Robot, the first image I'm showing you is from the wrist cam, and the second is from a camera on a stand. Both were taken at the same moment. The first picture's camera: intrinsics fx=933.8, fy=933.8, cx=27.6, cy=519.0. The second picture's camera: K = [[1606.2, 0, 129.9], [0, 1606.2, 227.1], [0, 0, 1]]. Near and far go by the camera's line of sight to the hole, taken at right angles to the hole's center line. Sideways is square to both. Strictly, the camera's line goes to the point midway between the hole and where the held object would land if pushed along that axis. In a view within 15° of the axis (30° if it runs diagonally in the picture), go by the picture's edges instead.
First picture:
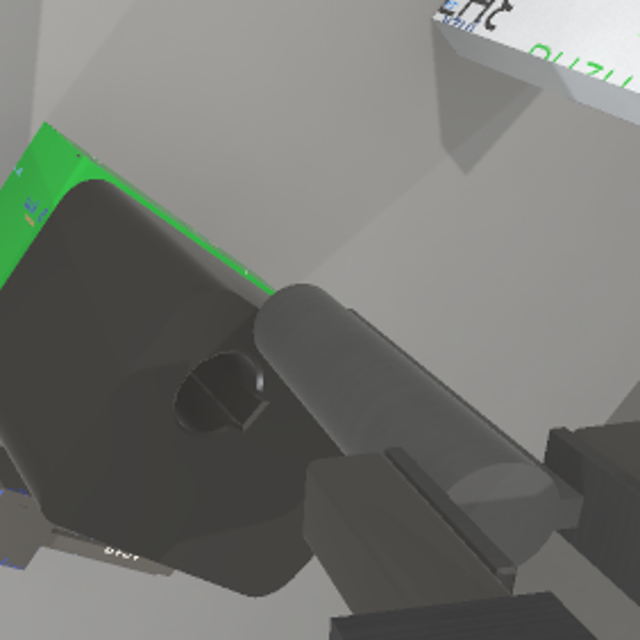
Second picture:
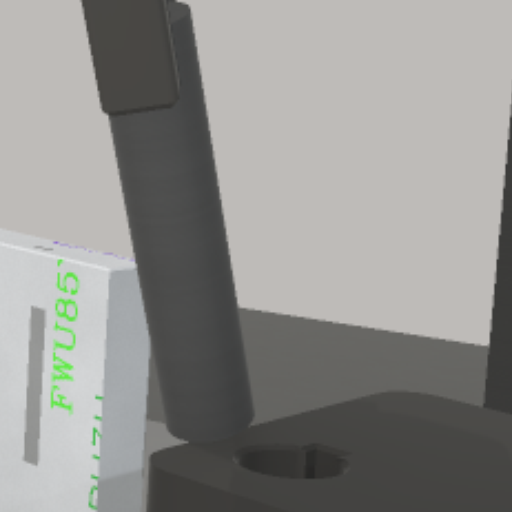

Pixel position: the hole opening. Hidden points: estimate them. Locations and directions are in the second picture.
(291, 460)
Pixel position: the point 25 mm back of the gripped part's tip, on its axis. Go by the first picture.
(339, 369)
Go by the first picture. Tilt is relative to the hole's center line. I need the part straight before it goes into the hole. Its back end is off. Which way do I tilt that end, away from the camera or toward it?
Away from the camera.
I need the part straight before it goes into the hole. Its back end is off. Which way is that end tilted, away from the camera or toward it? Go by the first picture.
Toward the camera.
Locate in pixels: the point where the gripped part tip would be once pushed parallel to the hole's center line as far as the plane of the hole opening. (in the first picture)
(287, 318)
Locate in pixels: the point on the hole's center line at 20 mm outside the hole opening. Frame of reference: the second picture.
(299, 354)
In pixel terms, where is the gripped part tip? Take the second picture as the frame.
(210, 418)
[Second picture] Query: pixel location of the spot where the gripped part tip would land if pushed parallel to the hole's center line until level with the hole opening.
(209, 433)
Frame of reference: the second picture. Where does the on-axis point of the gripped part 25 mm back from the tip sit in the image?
(190, 302)
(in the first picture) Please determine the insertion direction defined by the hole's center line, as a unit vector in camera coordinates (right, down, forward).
[-0.34, -0.62, 0.71]
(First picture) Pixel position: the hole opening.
(218, 395)
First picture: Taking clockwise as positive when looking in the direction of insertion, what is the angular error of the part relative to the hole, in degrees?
-40°
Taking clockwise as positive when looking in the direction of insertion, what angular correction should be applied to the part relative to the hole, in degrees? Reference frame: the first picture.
40°
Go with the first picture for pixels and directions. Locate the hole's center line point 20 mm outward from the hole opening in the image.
(267, 448)
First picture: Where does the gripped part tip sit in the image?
(295, 325)
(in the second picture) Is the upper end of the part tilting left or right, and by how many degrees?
Left, 11 degrees
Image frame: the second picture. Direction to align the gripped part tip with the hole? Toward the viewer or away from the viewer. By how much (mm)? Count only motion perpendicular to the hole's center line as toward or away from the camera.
14 mm toward
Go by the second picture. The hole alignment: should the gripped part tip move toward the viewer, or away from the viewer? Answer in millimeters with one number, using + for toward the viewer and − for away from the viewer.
14
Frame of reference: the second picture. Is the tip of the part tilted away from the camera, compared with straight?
Yes
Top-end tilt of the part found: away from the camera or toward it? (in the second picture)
The top end is tilted 16° toward the camera.
